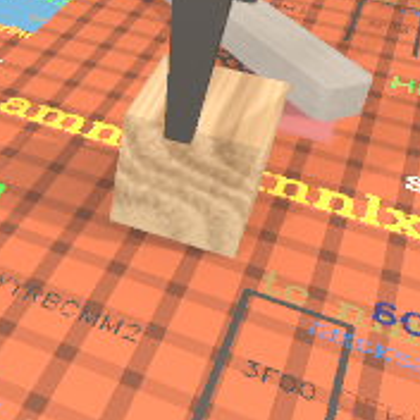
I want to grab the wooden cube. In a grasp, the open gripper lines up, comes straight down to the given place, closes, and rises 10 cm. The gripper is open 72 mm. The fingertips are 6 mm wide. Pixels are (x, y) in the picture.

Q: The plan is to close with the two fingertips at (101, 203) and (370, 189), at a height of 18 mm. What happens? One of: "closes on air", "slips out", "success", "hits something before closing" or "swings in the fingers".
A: slips out
